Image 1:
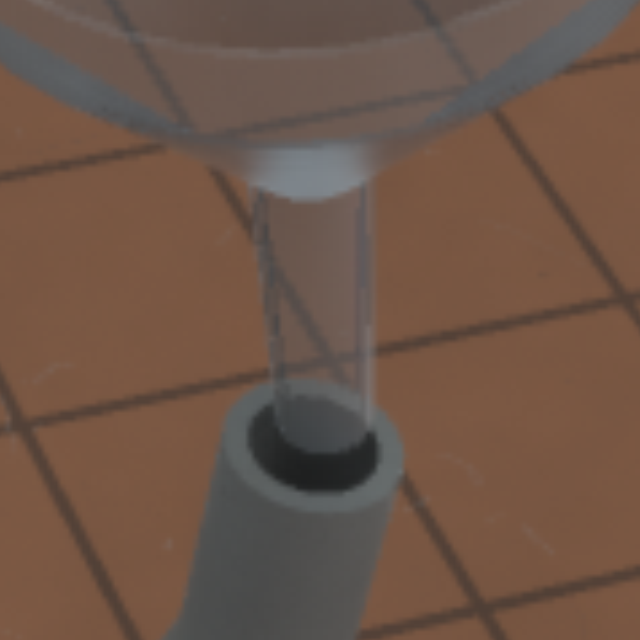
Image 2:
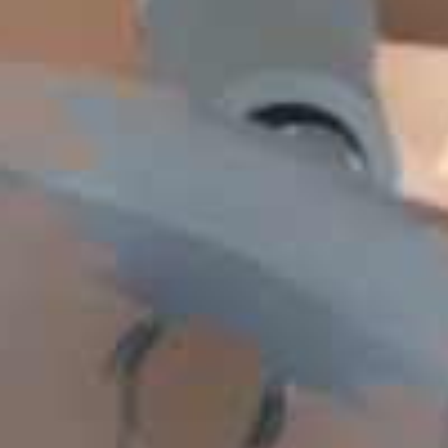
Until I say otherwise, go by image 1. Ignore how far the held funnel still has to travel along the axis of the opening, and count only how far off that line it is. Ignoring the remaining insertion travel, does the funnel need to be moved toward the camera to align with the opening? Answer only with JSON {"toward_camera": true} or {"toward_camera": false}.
{"toward_camera": true}
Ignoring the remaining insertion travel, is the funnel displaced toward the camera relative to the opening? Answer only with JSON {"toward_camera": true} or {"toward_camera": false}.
{"toward_camera": false}
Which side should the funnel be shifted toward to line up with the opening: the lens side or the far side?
the lens side
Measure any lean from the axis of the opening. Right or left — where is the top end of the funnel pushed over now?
It is pushed over to the left.
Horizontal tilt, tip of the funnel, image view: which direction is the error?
Right
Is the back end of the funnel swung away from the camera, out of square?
No
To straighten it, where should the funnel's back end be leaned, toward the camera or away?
It should be leaned away from the camera.
